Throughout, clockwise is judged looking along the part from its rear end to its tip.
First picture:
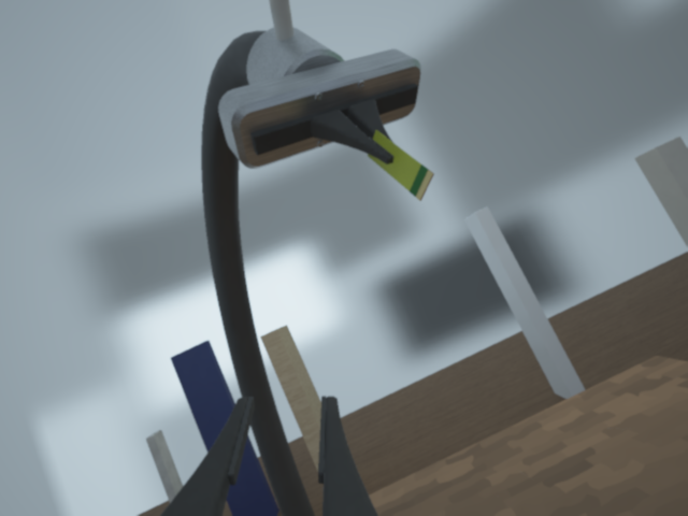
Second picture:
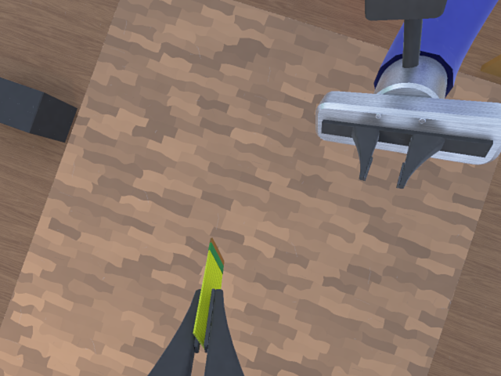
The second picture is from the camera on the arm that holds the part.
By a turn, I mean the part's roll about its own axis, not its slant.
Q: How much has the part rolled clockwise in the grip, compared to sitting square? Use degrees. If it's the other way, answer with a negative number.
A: -19

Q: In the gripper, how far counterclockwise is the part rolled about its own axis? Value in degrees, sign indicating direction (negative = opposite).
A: 19
